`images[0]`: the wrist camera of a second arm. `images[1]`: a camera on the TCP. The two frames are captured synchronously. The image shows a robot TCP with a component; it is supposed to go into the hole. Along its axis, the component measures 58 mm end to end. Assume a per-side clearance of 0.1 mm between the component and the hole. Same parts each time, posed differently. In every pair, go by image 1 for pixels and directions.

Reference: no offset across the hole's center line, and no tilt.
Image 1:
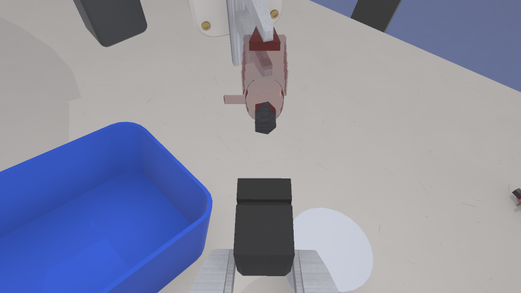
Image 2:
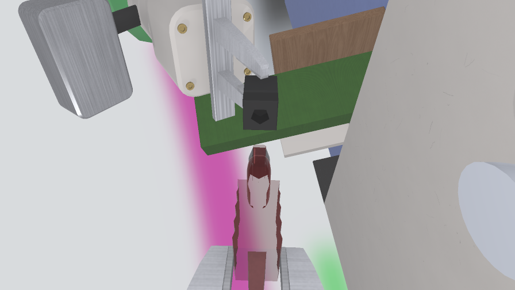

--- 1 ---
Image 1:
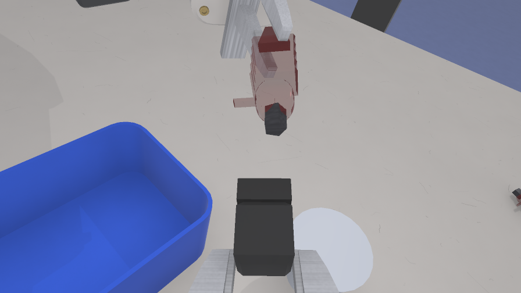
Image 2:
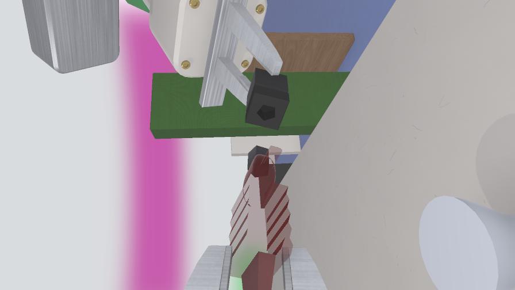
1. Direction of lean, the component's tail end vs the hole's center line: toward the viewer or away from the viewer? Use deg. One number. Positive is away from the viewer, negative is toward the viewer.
1

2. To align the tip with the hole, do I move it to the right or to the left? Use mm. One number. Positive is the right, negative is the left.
-3.6
